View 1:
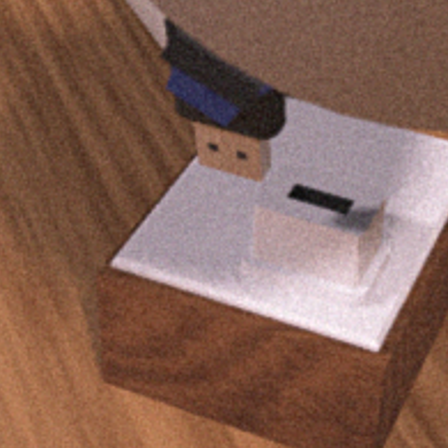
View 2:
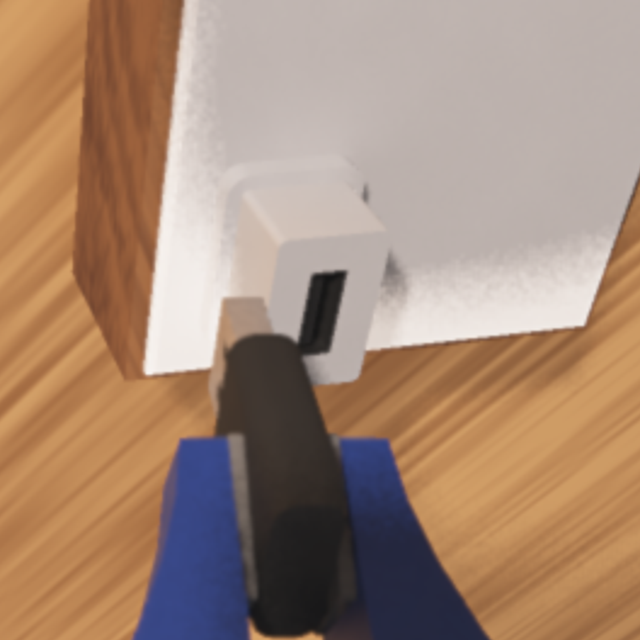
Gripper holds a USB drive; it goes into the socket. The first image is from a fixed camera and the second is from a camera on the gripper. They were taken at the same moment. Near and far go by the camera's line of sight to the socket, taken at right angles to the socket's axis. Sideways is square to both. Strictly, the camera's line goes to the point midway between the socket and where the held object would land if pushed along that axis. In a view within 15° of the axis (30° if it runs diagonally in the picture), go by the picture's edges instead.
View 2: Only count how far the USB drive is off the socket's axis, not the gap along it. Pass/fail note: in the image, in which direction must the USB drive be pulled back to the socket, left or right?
Right

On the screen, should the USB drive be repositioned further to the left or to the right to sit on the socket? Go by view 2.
It should be repositioned further to the right.

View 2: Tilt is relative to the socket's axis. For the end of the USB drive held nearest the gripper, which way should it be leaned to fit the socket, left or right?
right

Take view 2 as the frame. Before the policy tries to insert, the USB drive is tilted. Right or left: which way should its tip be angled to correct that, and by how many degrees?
Left, 9 degrees

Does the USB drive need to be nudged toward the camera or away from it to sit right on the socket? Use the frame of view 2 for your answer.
Away from it

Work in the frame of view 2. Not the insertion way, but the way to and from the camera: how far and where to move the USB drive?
18.9 mm farther from the camera

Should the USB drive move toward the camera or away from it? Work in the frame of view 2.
away
